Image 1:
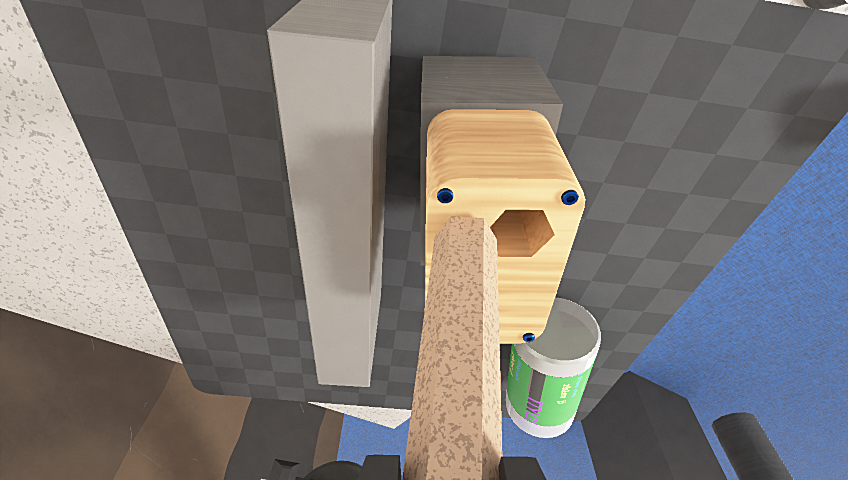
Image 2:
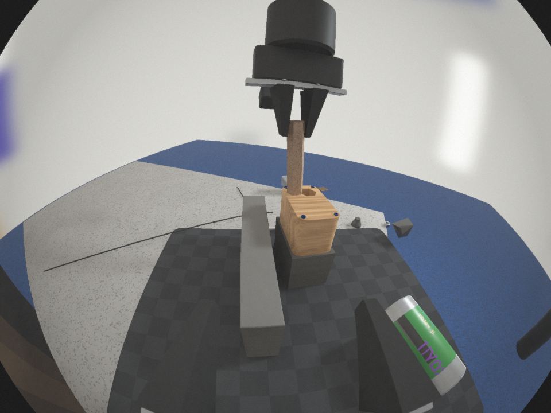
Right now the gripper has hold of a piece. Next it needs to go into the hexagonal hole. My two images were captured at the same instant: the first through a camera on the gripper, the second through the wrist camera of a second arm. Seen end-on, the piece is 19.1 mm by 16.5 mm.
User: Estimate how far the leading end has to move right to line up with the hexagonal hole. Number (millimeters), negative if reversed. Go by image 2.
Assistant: +15.5
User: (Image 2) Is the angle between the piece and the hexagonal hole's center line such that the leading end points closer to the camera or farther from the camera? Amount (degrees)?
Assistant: 5.0° farther
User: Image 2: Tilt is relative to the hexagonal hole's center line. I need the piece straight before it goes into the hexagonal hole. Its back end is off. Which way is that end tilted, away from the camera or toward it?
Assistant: Toward the camera.
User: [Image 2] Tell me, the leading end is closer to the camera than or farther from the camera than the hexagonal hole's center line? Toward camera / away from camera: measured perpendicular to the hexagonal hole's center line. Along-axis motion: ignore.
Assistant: closer
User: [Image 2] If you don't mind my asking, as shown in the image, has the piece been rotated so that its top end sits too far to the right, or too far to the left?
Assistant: Its top end sits 4.0° too far to the left.
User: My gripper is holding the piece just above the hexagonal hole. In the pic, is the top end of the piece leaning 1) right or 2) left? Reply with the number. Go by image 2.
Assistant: 2
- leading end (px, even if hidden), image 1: (465, 235)
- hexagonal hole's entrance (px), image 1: (519, 234)
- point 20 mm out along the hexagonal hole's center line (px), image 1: (531, 281)
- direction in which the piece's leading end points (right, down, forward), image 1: [0.11, -0.69, 0.71]
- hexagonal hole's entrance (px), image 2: (307, 192)
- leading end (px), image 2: (294, 192)
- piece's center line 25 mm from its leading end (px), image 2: (295, 172)
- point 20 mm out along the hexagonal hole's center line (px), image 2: (310, 176)
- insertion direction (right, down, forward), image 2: [-0.06, 0.86, 0.50]
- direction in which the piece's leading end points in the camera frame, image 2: [0.02, 0.82, 0.57]
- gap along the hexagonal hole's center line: 1.0 mm
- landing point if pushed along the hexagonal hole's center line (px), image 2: (294, 192)
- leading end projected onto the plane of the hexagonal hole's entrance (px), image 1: (465, 233)
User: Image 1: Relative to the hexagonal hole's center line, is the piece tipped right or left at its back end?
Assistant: left
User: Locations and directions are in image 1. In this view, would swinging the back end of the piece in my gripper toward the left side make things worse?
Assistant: Yes
